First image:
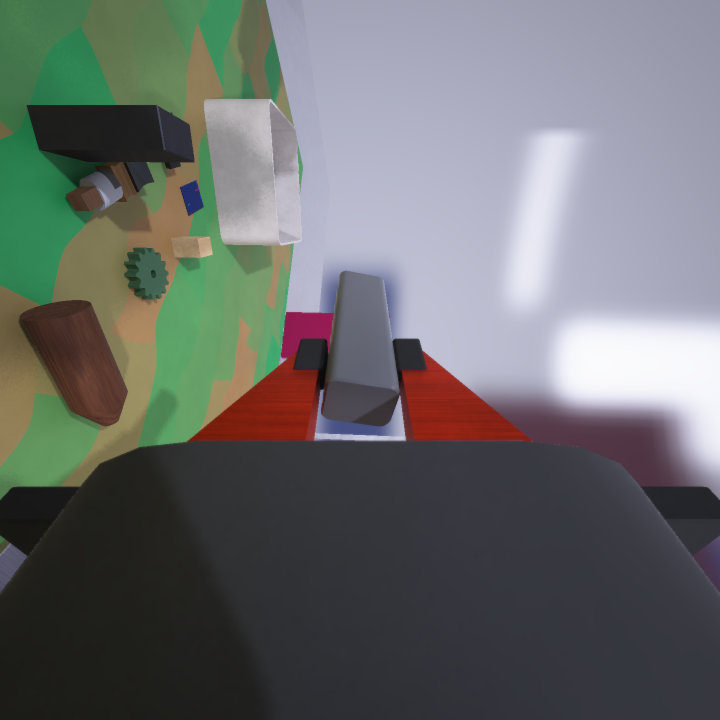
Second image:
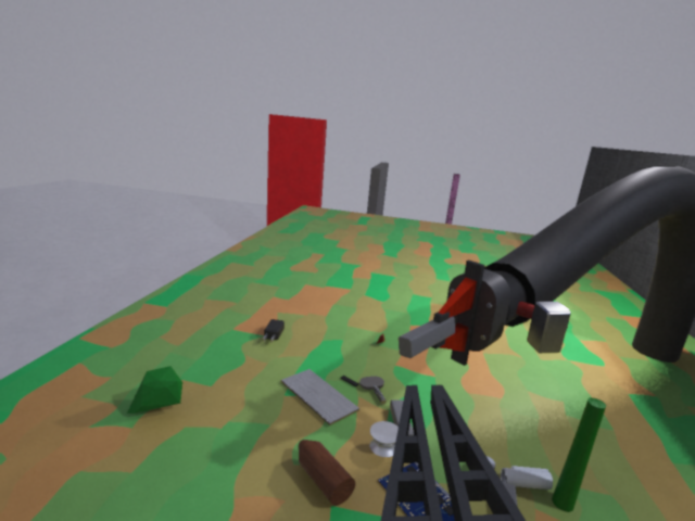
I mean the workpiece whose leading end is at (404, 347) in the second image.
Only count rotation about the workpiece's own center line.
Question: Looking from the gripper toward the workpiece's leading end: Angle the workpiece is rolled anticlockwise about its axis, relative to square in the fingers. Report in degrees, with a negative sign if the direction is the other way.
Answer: -11
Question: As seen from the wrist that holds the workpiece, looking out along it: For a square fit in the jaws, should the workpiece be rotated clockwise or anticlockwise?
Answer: Anticlockwise
